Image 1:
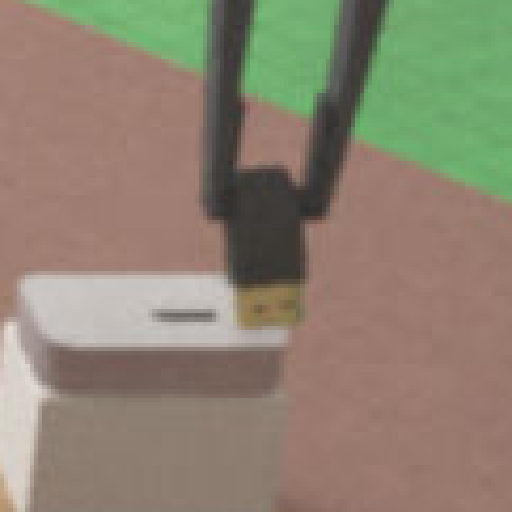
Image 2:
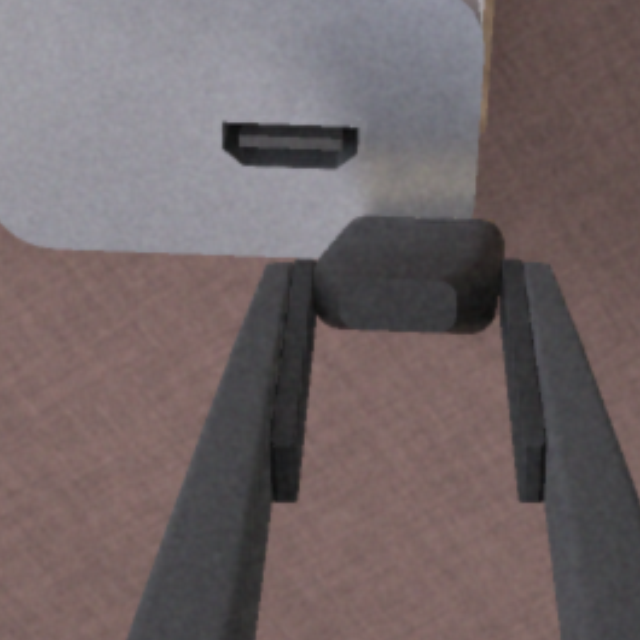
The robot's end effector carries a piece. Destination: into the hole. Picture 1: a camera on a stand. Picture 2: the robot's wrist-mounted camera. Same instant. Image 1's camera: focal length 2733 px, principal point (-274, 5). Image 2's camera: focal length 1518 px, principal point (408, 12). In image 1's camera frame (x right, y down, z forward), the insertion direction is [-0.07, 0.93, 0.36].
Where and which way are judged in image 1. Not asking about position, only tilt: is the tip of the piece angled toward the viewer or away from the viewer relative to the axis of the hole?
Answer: toward

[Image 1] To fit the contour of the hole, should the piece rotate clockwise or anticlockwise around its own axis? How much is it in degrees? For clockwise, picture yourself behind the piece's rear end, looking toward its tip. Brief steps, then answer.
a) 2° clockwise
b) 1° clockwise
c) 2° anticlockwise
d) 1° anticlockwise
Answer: Across its tip, its midline runs from (238, 329) to (301, 322)
Matched to the hole, that would run from (238, 329) to (302, 322)
So it's rolled about 2° anticlockwise
Answer: a

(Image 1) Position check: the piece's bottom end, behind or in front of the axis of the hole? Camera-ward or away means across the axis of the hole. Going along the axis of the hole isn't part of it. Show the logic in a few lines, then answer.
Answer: Image 1: tip at (270, 326), hole at (185, 316)
Image 2: tip at (430, 237), hole at (290, 146)
Let g be the gap along the axis, d the offset away from image 1's camera, and s the offset to the right in image 1
s ≈ 17.8 mm
In image 1 it looks 1.0 mm out along the axis: 0.9 g + 0.44 d - 0.01 s = 1.0
In image 2 it looks 7.4 mm out along the axis: 0.43 g - 0.88 d + 0.2 s = 7.4
Solving: g = 2.8 mm, d = -3.0 mm
Answer: in front

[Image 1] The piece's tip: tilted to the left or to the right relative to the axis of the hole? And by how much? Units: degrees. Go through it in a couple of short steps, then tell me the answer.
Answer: Tip at (270, 326)
30 mm back along its center line: (260, 185)
If it were straight, that would be at (291, 197)
The difference has a component of 31.9 px to the left
At about 4.9 px/mm, that's 31.9 / 4.9 = 6.5 mm
Its rear end leans asin(6.5 / 30) = 13° that way, so its tip points to the right
Answer: 13° right

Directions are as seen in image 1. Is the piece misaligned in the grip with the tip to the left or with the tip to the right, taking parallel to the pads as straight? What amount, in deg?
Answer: 6° right
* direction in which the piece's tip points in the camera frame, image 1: [0.08, 0.99, 0.06]
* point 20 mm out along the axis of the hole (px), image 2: (275, 235)
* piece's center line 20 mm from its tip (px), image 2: (412, 273)
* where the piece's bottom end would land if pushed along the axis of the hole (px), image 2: (430, 225)
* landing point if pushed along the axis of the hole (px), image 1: (268, 337)
